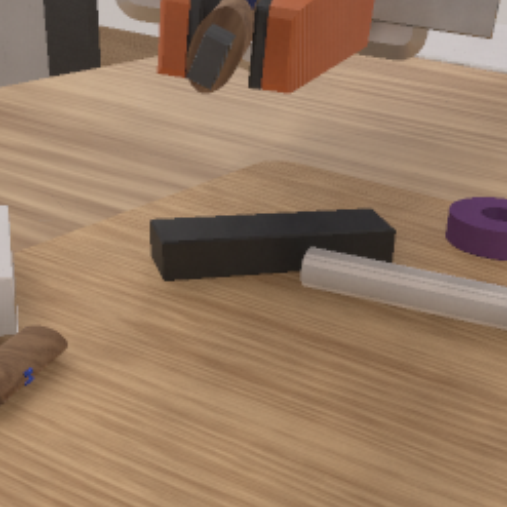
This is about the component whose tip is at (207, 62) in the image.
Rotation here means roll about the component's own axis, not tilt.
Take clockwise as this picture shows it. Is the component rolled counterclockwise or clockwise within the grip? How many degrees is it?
clockwise, 18°
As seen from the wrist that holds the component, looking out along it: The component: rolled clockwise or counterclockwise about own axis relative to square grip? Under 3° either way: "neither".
counterclockwise
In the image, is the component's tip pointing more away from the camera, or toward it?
toward
